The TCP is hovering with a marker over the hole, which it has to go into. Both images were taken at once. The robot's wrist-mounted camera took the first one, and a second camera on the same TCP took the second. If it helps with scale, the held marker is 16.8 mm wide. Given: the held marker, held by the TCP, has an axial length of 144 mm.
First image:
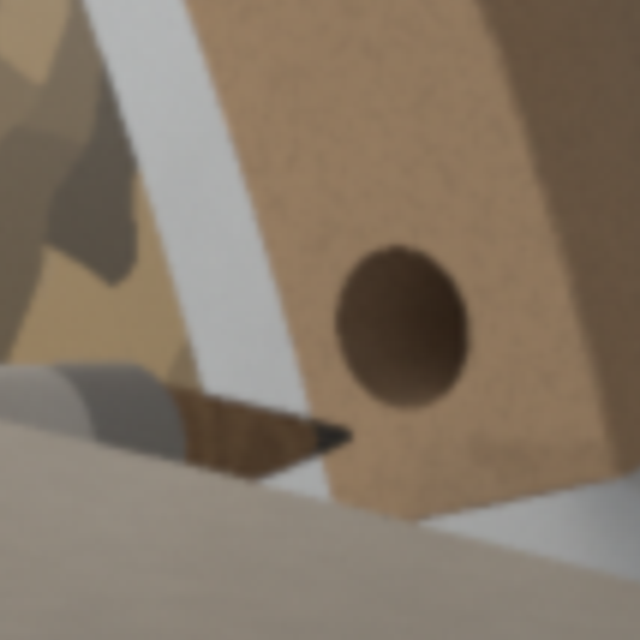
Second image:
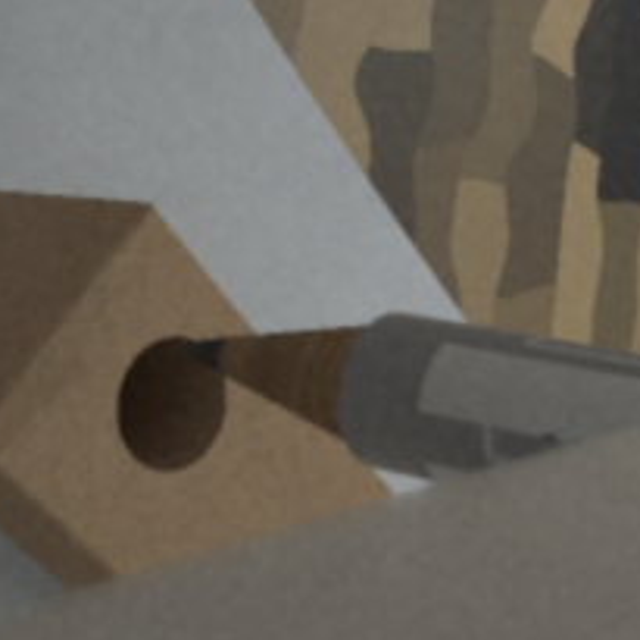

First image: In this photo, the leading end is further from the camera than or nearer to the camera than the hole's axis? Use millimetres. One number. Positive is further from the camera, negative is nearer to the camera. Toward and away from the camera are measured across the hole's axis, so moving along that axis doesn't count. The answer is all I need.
3.6
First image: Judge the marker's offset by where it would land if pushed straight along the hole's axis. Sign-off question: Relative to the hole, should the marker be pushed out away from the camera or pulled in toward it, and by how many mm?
In toward the camera, 3.6 mm
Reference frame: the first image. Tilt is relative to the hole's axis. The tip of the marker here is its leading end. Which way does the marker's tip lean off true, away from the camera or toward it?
Toward
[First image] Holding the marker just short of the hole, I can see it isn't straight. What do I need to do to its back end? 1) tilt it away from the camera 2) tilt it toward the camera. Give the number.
2
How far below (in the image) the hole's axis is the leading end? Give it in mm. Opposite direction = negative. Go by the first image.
9.1
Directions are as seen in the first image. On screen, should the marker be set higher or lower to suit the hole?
higher
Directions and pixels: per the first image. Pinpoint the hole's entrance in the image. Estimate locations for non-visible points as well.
(401,328)
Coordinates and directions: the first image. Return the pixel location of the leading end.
(347,435)
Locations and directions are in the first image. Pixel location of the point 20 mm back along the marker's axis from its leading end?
(218,445)
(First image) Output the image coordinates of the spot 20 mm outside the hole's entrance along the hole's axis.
(303,354)
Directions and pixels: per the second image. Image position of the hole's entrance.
(173,404)
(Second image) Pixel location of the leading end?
(189,347)
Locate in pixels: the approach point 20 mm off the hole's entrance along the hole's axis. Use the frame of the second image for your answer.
(257,429)
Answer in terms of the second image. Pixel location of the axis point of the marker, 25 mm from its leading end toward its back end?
(336,379)
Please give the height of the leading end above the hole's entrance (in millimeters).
10.8 mm
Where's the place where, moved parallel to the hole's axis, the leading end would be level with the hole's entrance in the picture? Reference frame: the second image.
(147,337)
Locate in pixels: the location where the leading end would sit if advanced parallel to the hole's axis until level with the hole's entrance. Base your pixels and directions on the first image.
(398,418)
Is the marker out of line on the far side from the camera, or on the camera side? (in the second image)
On the camera side, 6.5 mm.
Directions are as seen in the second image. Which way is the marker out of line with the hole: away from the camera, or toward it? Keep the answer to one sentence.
It is out of line toward the camera.
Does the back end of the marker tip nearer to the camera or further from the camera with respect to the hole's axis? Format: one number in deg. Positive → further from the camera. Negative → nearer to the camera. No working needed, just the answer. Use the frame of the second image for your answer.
10.0
